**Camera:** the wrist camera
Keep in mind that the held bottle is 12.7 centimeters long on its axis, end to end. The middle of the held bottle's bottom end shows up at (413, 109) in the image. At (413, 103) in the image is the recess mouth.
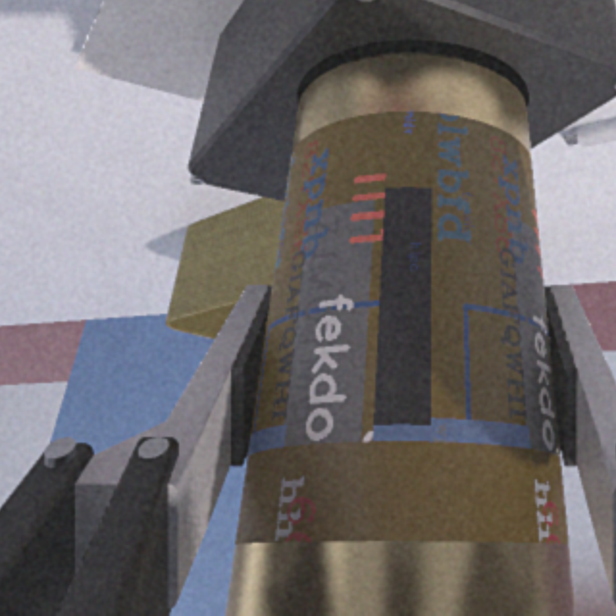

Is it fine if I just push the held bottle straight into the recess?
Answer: Yes. It's lined up and straight, so push it straight in.
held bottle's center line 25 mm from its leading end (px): (411, 198)
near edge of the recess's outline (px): (414, 39)
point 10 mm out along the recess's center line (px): (412, 136)
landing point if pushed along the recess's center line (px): (413, 103)
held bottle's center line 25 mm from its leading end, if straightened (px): (411, 198)
